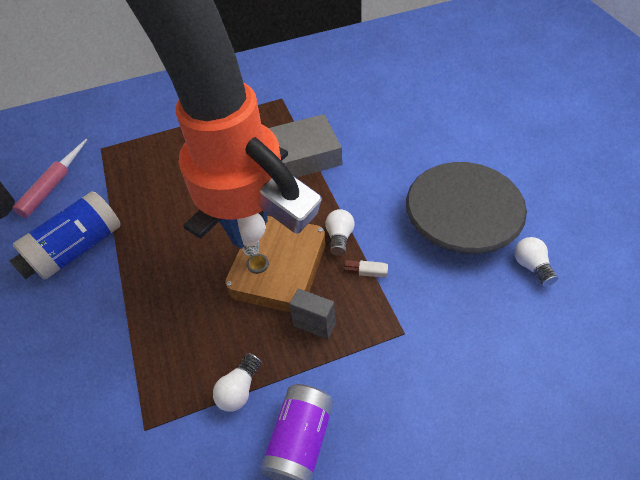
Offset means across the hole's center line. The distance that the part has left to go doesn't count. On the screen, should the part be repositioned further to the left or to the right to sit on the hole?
It should be repositioned further to the right.
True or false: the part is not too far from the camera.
False
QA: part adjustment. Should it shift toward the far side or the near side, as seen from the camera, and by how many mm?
Near side, 4.3 mm
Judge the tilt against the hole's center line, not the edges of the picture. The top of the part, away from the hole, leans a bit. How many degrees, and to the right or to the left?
5° to the right
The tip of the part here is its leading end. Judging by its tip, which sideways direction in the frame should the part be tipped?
Right
